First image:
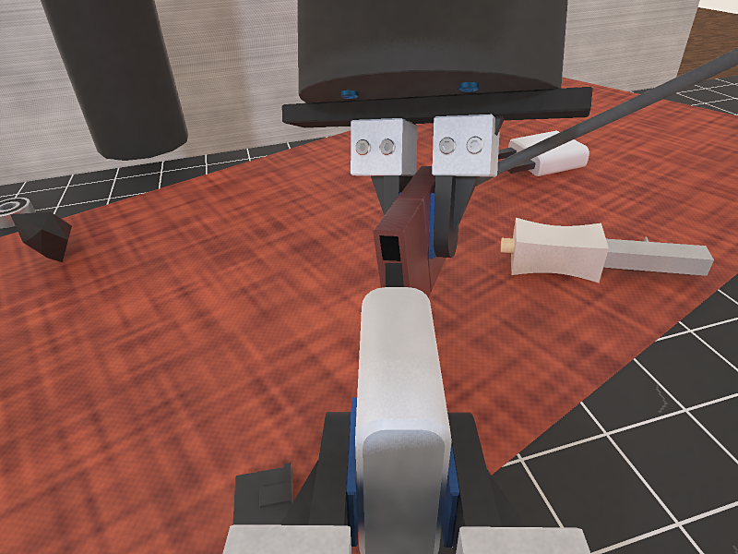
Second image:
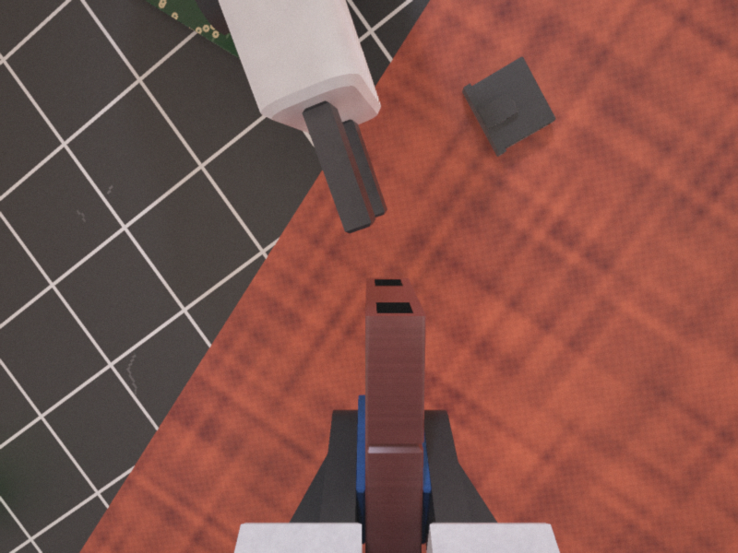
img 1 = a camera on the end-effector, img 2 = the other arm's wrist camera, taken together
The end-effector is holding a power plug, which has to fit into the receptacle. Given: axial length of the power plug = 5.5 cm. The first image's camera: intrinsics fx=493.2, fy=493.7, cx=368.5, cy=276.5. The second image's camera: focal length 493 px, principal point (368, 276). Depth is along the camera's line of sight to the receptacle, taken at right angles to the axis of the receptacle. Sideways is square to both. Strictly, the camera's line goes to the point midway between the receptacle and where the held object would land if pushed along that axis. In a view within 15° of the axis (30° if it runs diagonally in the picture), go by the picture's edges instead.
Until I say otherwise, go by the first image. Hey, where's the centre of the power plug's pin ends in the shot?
(392, 309)
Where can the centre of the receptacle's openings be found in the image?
(394, 283)
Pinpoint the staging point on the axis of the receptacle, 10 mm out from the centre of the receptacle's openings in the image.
(382, 303)
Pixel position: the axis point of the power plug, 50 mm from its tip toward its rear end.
(400, 480)
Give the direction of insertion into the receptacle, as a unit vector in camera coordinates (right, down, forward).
[0.35, -0.53, 0.77]
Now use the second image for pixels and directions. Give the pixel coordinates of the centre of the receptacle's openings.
(390, 293)
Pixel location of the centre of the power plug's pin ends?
(370, 221)
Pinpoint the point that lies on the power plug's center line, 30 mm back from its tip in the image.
(308, 43)
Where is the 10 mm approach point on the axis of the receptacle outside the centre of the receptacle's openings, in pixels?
(391, 235)
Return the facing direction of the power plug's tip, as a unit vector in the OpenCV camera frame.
[0.33, 0.93, 0.15]
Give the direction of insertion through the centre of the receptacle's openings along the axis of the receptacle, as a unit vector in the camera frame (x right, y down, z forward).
[0.00, 0.99, 0.16]
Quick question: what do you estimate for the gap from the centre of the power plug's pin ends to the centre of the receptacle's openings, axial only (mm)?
12.4 mm
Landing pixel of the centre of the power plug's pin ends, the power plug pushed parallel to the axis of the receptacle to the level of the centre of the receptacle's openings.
(370, 293)
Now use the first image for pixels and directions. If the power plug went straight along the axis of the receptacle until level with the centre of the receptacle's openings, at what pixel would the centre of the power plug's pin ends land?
(406, 283)
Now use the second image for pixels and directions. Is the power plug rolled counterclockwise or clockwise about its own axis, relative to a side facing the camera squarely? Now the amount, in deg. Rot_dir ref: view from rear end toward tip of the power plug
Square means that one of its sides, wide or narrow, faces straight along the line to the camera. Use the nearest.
Clockwise, 7.8 deg
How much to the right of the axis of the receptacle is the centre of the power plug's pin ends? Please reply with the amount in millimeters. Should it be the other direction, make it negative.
-3.5
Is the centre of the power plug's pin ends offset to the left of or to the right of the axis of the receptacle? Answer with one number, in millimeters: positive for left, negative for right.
3.5
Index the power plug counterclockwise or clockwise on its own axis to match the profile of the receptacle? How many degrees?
Counterclockwise, 7.1 deg
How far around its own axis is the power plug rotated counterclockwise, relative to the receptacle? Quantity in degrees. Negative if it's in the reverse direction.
-7.1
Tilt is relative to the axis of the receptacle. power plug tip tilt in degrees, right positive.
19.5
